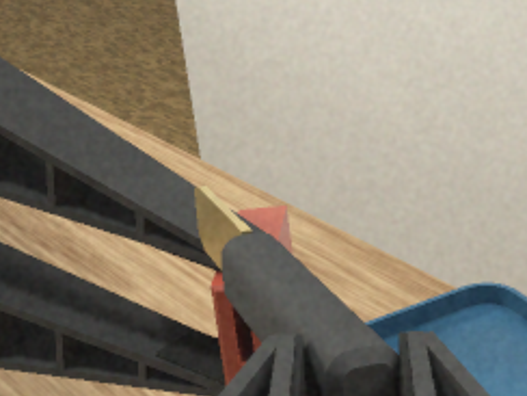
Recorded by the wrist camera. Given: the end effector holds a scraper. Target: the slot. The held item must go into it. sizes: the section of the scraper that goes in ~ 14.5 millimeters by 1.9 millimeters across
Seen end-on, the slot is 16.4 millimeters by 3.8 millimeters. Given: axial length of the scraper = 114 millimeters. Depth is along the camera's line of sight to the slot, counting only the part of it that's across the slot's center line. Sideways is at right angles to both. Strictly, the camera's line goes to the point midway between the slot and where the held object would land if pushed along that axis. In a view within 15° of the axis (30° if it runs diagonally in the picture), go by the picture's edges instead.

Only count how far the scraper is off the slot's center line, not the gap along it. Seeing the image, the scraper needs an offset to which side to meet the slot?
The right
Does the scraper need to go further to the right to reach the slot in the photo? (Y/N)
Y
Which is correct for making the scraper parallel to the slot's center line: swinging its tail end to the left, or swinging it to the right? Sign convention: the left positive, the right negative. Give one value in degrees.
18
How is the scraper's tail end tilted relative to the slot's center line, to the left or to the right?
Right
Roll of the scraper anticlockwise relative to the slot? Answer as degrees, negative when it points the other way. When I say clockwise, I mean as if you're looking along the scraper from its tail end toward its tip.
-3
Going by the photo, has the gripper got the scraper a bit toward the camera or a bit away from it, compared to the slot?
A bit toward the camera, 25.8 mm.
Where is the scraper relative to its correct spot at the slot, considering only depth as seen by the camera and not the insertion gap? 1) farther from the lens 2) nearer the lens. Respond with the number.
2
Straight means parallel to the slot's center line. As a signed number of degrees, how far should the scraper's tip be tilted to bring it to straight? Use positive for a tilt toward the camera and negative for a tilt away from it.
+11°
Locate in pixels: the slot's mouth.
[243, 331]
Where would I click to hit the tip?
[198, 210]
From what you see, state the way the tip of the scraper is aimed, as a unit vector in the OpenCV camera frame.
[-0.34, -0.28, 0.90]
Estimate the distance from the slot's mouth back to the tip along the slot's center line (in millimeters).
1.8 mm
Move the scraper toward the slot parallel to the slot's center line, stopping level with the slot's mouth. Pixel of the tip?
[199, 207]
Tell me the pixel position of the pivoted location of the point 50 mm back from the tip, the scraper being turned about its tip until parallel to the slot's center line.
[159, 290]
